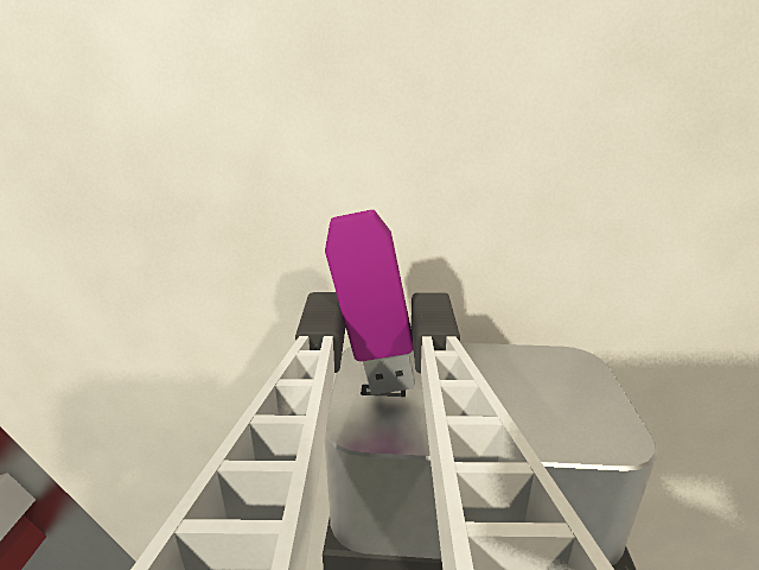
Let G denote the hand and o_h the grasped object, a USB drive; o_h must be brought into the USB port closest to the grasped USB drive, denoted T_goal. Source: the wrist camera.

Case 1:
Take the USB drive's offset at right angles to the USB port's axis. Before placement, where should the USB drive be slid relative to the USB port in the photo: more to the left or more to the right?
It should be slid more to the left.
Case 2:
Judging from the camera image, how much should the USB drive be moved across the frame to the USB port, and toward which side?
2.7 mm toward the left
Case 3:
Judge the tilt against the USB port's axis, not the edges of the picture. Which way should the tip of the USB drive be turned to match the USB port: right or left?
Left
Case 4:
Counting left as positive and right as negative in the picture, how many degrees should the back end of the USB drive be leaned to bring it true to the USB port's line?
-11°
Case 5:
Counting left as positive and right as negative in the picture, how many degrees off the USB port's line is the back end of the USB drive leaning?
11°
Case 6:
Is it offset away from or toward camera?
Toward
